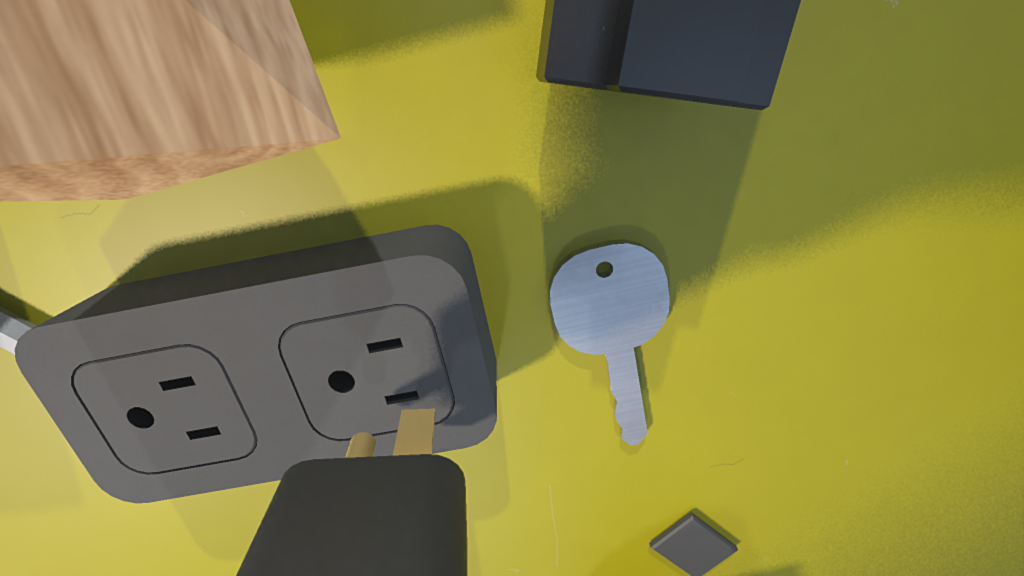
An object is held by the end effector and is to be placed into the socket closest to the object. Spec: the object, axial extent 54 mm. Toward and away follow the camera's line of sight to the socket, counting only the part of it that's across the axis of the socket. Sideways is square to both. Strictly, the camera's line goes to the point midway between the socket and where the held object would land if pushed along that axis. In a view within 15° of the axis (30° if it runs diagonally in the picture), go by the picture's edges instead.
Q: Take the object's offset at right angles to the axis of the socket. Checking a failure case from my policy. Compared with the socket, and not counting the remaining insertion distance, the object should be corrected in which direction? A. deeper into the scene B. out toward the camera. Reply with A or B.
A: B
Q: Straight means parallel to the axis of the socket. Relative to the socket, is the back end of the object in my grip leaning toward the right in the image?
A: Yes
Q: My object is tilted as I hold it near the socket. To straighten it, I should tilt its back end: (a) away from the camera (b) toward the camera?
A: a
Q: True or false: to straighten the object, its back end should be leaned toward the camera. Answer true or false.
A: false
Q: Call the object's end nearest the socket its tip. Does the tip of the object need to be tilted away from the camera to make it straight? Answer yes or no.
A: no
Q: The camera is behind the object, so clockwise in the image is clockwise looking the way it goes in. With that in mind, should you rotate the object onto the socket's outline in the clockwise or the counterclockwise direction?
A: Rotate it in the counterclockwise direction.
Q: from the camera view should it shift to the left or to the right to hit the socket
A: to the left
